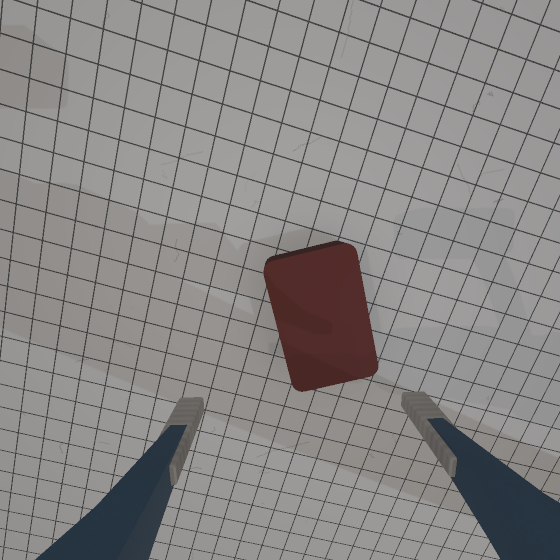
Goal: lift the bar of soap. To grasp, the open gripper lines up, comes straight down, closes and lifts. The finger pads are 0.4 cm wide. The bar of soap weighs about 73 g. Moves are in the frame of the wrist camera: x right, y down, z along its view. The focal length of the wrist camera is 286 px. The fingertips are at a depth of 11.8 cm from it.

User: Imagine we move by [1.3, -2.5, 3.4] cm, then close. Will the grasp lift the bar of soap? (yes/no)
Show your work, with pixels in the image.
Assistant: Open fingertips: [245, 329] and [397, 326]
Their height above the table: 2.9 cm
Way in: clear.
Between the pads: nothing. They close 0.6 cm short of it.
Answer: no

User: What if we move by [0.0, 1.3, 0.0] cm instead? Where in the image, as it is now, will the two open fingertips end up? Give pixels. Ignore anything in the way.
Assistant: [204, 435] and [400, 430]

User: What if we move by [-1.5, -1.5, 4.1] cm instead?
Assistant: [196, 343] and [342, 340]

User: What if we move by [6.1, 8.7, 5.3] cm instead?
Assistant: [329, 511] and [464, 507]

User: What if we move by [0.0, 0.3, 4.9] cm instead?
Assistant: [226, 373] and [365, 370]

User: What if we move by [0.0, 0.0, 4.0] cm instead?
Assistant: [223, 372] and [370, 368]

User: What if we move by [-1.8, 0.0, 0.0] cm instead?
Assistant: [159, 404] and [356, 399]

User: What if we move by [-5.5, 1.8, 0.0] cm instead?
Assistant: [69, 448] and [267, 442]
